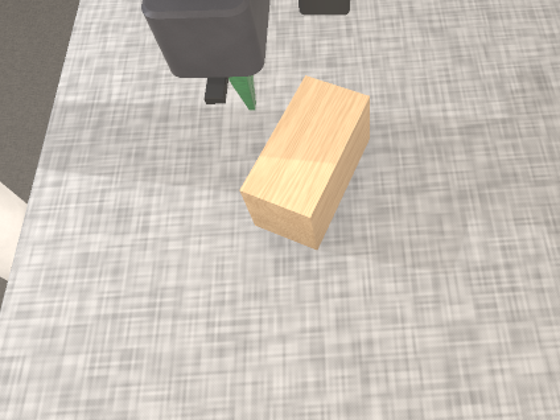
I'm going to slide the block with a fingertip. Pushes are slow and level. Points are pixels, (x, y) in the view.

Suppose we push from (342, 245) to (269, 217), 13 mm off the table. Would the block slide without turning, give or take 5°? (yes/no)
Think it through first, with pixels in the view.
In the view, it goes mostly left.
The center of mass is at (311, 161). Projected to the push's height, it's at (313, 172).
The push's line passes below the center of mass.
Pushing left, below the center of mass, turns it clockwise.
Answer: no
